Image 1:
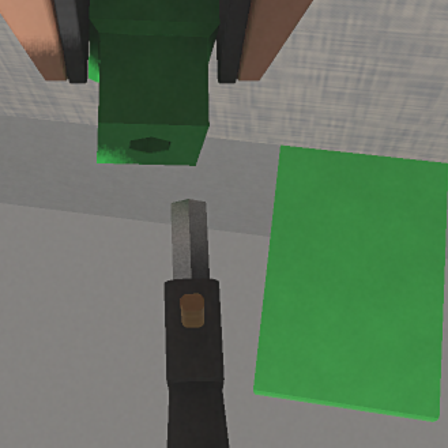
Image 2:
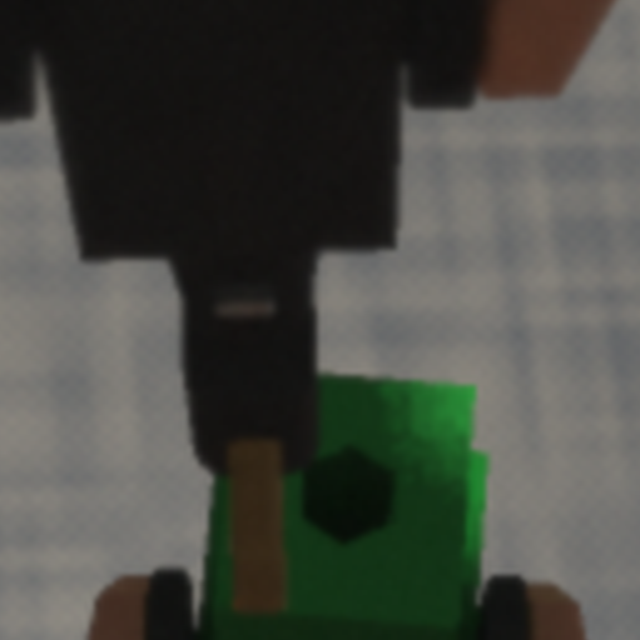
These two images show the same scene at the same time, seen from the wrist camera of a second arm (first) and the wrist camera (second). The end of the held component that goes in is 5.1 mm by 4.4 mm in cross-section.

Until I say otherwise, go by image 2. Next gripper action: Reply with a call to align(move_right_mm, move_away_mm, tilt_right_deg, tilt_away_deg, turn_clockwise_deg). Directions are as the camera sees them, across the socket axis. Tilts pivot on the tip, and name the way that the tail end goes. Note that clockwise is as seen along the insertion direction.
align(4.9, -0.9, 1, 3, 7)
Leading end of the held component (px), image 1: (188, 205)
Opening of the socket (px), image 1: (149, 145)
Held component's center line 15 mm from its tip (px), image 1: (193, 324)
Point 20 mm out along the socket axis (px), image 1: (149, 301)
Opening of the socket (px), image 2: (346, 494)
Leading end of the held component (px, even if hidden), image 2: (259, 424)
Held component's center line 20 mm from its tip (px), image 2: (248, 283)
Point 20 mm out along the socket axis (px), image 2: (356, 350)
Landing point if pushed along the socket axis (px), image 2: (259, 477)
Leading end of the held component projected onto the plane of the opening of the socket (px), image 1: (187, 148)
